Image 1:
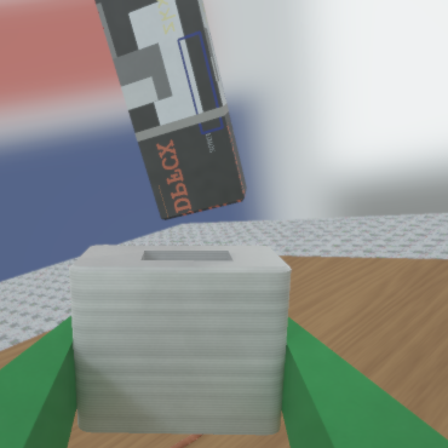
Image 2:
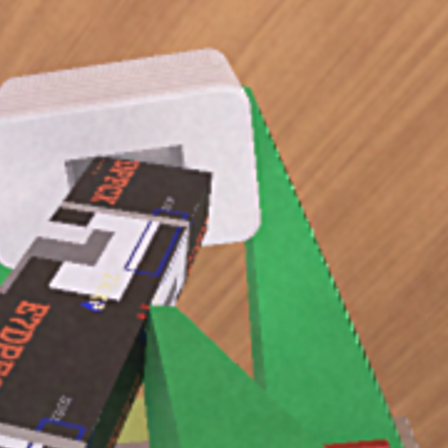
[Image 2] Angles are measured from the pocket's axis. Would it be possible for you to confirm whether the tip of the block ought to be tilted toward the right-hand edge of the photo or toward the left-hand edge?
It ought to be tilted toward the left-hand edge.

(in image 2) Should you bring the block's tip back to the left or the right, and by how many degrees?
The left, 15.7°

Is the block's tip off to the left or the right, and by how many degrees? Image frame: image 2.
The right, 15.7°

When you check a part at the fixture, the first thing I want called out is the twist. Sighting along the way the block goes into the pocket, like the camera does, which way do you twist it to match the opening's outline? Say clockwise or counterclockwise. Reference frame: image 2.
counterclockwise

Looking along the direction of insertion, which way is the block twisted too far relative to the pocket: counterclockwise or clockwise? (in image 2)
clockwise

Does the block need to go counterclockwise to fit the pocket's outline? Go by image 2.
Yes

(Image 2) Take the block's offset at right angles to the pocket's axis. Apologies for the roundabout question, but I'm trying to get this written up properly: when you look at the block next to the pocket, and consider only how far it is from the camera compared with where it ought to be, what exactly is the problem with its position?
It's too close to the camera

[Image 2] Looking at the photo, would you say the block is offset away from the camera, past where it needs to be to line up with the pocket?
No

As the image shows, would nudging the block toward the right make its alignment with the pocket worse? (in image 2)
Yes

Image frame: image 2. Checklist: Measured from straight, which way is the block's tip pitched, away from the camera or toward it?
The tip is pitched 7.6° toward the camera.

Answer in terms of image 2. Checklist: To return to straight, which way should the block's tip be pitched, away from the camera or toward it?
The tip should be pitched 7.6° away from the camera.

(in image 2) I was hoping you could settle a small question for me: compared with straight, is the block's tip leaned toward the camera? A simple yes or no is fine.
Yes
